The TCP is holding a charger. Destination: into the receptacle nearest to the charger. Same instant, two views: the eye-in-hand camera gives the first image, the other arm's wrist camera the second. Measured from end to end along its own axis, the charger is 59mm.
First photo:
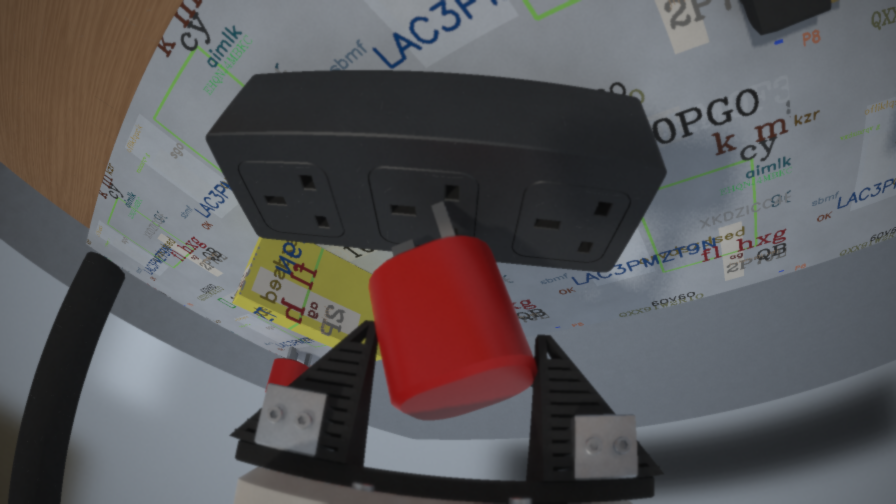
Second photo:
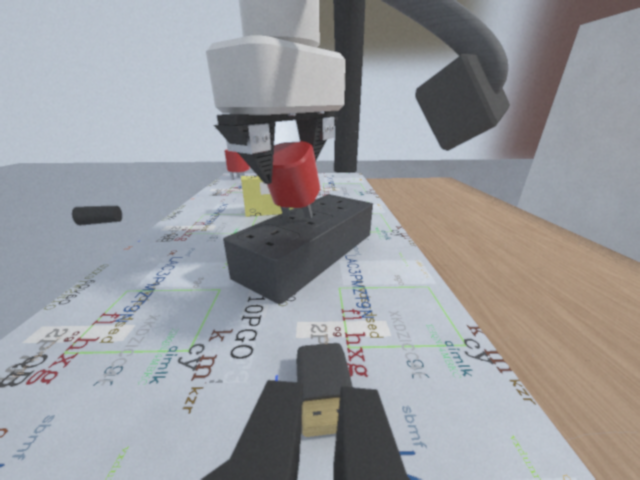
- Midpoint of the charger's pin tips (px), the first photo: (423, 237)
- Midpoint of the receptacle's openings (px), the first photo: (424, 212)
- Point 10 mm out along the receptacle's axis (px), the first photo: (419, 235)
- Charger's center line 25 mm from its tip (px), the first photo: (440, 297)
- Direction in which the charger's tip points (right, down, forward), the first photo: [-0.25, -0.77, 0.58]
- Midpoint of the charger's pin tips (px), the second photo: (301, 209)
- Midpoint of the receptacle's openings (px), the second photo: (306, 217)
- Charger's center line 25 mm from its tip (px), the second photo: (295, 187)
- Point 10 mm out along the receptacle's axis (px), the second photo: (306, 207)
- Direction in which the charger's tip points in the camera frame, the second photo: [0.17, 0.69, 0.70]
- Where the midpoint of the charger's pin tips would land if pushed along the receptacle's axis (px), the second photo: (301, 215)
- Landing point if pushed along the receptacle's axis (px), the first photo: (425, 223)
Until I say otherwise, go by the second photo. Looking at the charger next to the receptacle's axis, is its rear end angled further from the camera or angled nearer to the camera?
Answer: Nearer
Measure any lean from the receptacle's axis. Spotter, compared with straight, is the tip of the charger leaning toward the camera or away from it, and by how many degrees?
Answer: Away from the camera, 18°
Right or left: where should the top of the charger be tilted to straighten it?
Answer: right
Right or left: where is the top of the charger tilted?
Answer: left
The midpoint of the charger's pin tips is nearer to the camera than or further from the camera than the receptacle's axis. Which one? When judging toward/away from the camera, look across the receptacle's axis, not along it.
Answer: Further
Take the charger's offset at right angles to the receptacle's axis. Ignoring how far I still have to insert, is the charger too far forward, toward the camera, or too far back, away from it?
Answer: It's too far back.
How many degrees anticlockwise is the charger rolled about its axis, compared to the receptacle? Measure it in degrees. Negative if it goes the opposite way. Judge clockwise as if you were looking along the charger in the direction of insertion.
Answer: 16
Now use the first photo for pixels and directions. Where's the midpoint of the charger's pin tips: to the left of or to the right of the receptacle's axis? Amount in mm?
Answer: 1.3 mm right
